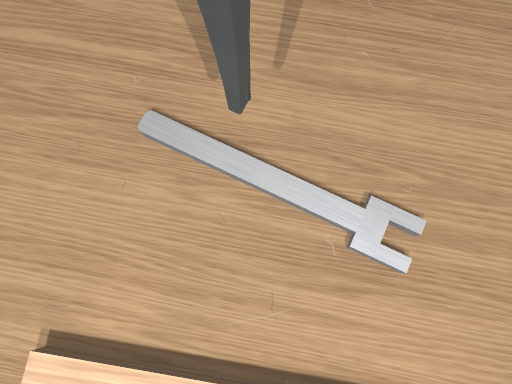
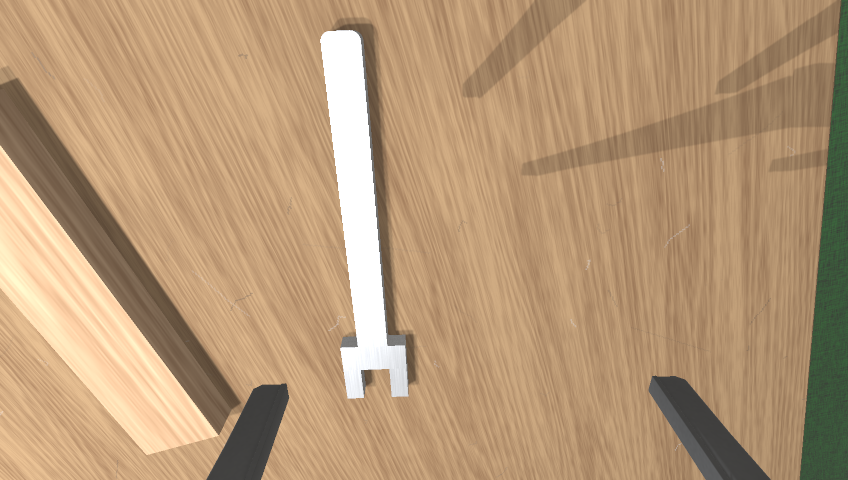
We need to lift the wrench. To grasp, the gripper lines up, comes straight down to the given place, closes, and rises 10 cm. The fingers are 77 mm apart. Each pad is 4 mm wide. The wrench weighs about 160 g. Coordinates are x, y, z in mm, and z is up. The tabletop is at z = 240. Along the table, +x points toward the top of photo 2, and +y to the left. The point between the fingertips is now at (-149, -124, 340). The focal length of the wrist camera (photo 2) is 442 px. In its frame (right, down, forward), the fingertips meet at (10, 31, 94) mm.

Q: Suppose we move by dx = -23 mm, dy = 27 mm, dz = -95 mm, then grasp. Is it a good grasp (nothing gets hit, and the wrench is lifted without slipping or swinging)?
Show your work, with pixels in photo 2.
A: Open fingertips: (289, 268) and (468, 265)
Their height above the table: 5 mm
Way in: clear.
The fingers overlap it by 3 mm from their tips.
Width at the pads: 13 mm
Once gripped, the pads press on it head-on.
Weight: about 160 g
Center of mass: (365, 260), 3 mm horizontally from the middle of where it's gripped
The pads can hold that.
Answer: Yes

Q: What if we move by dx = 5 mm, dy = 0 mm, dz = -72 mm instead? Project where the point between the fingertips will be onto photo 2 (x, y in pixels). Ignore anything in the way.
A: (448, 227)

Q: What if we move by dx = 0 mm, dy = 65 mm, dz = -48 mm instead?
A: (243, 275)

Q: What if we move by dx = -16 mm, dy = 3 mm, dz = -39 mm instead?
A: (443, 333)
